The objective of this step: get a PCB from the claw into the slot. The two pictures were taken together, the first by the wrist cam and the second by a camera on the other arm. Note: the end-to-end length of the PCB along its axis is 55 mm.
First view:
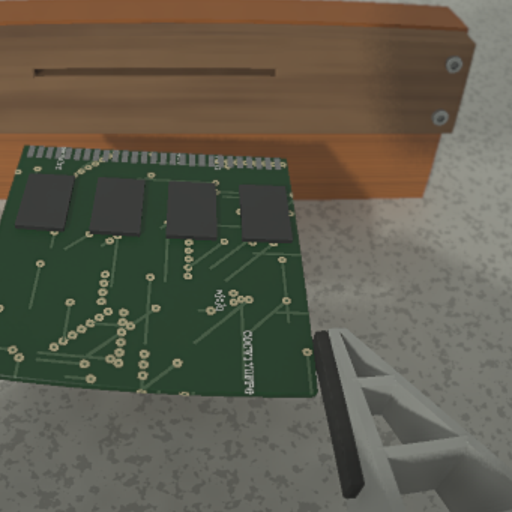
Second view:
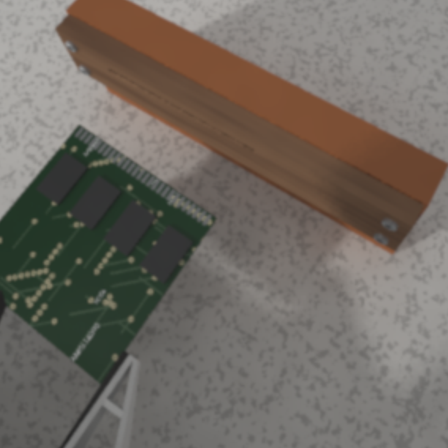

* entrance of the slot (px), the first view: (155, 72)
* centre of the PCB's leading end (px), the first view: (154, 154)
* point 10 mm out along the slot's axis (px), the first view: (154, 94)
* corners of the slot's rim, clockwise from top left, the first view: (36, 69), (274, 69), (273, 77), (37, 77)
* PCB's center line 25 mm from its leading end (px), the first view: (147, 243)
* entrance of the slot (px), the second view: (178, 108)
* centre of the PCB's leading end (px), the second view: (145, 169)
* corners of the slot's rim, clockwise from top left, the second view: (109, 69), (252, 149), (252, 151), (111, 72)
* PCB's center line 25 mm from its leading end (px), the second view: (95, 235)
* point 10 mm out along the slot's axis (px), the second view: (159, 133)
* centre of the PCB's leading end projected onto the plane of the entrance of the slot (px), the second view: (182, 120)
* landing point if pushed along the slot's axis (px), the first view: (155, 104)
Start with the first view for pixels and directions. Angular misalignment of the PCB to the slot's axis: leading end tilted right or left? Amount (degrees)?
2.5 deg right
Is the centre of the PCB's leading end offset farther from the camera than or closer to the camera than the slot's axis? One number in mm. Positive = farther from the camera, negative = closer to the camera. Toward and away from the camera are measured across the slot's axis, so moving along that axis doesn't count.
8.5
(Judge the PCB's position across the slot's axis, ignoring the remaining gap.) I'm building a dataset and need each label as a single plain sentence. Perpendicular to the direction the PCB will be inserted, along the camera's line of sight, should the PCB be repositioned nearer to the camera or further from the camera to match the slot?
It should be repositioned nearer to the camera.
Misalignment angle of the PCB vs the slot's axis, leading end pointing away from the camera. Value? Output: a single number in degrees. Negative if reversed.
-4.6
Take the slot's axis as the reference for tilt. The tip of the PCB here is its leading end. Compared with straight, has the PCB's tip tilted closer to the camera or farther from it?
Closer to the camera.
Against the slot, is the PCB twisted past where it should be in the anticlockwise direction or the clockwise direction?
clockwise
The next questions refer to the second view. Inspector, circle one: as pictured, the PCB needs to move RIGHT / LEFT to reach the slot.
Left
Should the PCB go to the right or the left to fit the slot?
It should go to the left.
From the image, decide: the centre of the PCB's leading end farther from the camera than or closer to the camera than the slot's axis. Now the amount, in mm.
7.9 mm farther
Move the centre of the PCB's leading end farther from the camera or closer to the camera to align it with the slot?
closer
